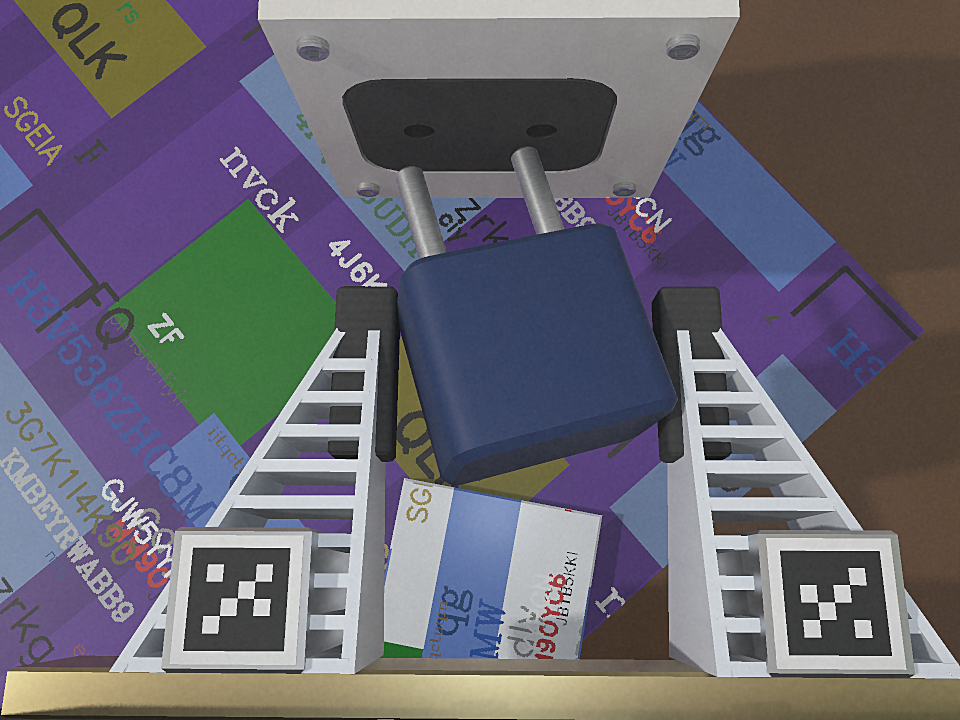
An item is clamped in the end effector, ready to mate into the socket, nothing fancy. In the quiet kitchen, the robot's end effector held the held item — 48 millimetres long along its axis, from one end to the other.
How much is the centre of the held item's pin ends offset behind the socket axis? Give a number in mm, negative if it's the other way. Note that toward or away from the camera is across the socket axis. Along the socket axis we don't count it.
2.6
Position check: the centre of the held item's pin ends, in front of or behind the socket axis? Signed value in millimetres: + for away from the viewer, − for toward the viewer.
2.6
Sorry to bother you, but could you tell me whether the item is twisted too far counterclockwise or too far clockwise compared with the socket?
Clockwise
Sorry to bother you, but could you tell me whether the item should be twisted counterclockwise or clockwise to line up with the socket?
Counterclockwise
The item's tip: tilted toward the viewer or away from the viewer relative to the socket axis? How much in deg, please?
7° away
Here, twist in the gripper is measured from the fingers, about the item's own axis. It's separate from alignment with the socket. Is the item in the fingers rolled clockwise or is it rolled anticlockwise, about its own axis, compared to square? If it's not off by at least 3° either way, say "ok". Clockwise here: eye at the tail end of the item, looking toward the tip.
clockwise
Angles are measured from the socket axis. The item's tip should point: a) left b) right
b
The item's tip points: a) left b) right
a
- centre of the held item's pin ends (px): [466, 162]
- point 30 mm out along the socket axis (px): [479, 319]
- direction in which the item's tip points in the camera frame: [-0.28, -0.92, 0.28]
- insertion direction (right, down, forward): [0.00, -0.98, 0.18]
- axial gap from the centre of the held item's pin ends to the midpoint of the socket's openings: 3.9 mm
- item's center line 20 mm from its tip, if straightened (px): [465, 284]
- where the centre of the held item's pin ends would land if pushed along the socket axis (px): [466, 138]
